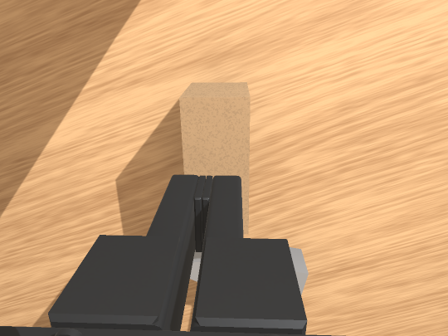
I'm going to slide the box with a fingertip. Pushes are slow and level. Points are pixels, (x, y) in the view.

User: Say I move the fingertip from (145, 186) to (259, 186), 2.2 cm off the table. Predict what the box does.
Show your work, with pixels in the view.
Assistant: In the view, it goes mostly right.
The center of mass is at (218, 155).
The push's line passes below the center of mass.
Pushing right, below the center of mass, turns it counterclockwise.
Answer: It slides, and turns counterclockwise by about 65° (seen from above).
